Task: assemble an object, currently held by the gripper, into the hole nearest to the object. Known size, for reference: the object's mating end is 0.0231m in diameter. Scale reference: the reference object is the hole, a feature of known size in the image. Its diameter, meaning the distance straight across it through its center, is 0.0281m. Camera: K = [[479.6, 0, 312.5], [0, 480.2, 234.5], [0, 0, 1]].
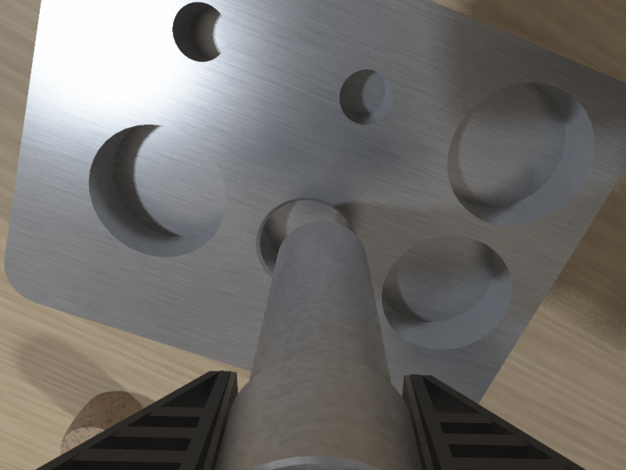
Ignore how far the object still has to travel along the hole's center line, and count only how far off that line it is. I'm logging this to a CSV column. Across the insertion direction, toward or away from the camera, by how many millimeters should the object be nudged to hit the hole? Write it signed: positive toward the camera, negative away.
-3.6
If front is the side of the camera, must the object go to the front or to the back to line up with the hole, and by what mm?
To the back, 3.6 mm.
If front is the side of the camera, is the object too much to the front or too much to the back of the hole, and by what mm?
Too much to the front, 3.6 mm.
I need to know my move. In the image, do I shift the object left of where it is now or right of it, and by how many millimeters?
Left of it, 4.4 mm
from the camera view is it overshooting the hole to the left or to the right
to the right
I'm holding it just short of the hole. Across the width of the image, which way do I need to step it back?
To the left.
